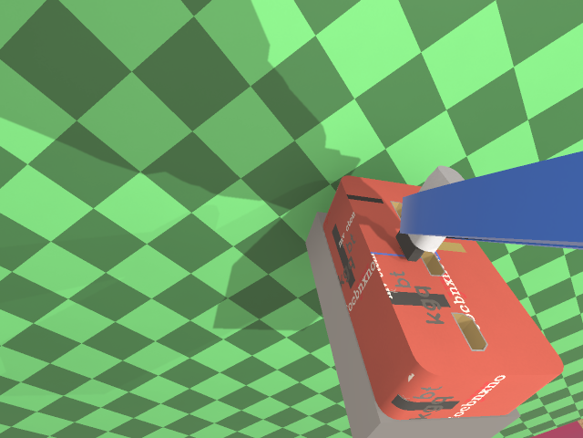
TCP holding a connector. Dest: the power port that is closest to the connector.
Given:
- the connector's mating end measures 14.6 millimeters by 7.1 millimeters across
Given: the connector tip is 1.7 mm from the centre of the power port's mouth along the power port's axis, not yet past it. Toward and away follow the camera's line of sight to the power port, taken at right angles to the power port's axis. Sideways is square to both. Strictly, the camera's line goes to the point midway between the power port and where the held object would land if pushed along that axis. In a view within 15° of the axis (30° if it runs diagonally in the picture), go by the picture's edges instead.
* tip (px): [407, 249]
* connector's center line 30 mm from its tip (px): [444, 195]
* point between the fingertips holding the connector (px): [426, 218]
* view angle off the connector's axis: 58°
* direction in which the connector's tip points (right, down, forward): [-0.31, 0.75, 0.58]
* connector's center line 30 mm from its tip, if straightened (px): [441, 194]
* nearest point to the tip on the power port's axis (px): [433, 259]
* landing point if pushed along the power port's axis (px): [406, 252]
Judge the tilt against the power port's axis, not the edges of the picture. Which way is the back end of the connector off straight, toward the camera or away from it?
Away from the camera, by 2°.
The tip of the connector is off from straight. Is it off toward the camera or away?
toward
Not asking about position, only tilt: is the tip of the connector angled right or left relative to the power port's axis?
left
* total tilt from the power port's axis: 3°
